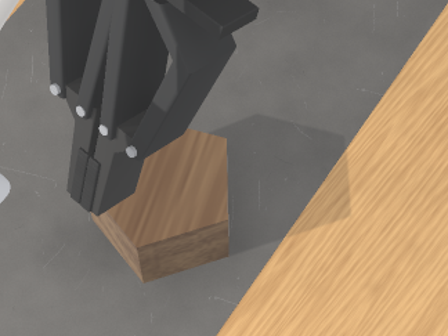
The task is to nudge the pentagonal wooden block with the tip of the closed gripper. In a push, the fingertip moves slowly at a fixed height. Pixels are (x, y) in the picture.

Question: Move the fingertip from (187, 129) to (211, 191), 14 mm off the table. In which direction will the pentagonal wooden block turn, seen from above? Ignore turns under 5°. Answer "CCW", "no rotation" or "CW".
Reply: CW
